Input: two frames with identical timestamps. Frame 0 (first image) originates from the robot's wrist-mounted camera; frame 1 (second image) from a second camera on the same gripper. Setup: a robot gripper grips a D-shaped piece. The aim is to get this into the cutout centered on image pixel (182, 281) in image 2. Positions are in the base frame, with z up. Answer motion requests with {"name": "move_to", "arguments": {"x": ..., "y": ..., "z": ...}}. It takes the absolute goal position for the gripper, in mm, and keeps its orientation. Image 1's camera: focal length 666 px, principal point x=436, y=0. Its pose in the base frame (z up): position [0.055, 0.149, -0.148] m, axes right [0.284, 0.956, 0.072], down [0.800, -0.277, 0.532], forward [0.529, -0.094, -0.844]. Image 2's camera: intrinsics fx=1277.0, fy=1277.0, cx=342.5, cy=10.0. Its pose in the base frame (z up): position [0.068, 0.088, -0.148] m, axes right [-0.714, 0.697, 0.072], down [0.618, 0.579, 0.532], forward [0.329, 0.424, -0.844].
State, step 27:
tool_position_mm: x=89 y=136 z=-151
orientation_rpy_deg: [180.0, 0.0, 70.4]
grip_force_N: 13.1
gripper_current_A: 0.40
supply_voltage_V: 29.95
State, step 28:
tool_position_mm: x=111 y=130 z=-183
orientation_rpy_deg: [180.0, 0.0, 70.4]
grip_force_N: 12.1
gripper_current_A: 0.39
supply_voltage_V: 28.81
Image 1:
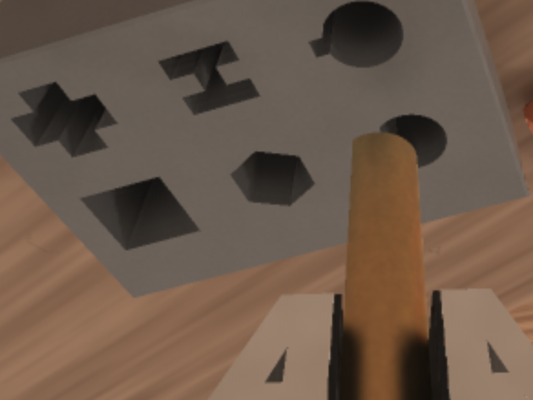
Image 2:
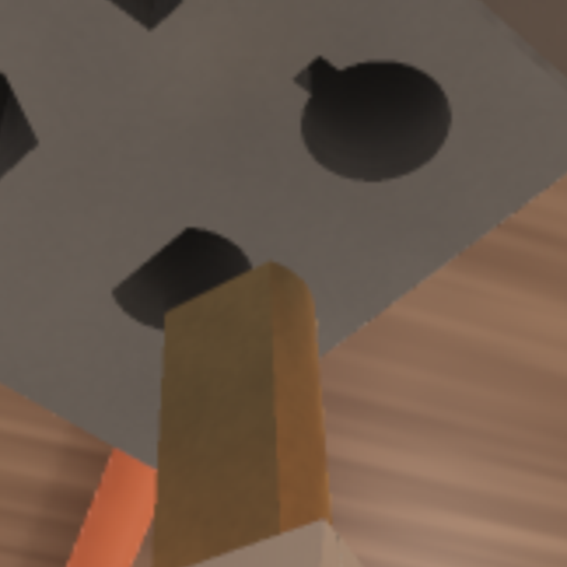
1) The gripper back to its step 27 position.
{"name": "move_to", "arguments": {"x": 89, "y": 136, "z": -151}}
